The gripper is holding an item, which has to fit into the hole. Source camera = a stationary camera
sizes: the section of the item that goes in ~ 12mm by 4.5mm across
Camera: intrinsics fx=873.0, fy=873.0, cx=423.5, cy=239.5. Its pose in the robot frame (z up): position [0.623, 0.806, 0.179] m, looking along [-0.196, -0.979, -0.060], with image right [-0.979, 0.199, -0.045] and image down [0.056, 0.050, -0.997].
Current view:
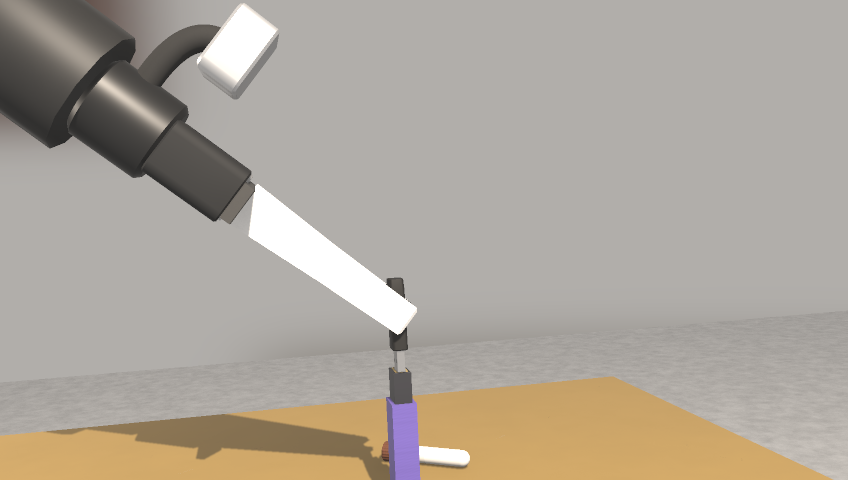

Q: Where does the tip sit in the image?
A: (400, 370)
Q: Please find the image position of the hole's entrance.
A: (399, 369)
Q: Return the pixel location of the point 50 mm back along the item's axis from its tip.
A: (394, 281)
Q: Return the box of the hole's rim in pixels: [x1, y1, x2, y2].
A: [393, 367, 406, 372]
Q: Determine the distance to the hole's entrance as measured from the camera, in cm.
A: 49.8 cm
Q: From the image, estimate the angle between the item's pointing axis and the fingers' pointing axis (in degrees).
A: 50°
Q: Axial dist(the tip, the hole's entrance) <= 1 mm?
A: yes
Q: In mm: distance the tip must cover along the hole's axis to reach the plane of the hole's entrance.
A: 0.4 mm
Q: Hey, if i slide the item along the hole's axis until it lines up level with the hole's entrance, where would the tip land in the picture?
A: (400, 371)
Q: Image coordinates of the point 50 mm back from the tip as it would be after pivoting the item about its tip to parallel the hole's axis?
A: (396, 281)
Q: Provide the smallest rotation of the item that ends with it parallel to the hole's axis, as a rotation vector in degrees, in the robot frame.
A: [-2, 0, 0]
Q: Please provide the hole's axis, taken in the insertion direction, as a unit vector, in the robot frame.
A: [0.00, 0.00, -1.00]
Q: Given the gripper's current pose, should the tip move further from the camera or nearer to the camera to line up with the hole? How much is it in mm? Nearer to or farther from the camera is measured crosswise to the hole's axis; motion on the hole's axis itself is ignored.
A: Hard to tell from this view: probably between 3.0 mm nearer and 9.0 mm further. I'd look again from closer, or from another side.
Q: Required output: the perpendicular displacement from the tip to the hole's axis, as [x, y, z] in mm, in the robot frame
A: [-0.4, -3.7, 0.0]
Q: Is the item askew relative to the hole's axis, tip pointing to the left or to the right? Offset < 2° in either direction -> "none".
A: none
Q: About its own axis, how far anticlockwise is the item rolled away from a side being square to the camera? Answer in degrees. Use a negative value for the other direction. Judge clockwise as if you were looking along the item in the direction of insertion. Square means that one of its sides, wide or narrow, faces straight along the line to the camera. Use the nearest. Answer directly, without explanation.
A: 9
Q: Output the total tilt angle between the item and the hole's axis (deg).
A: 2°
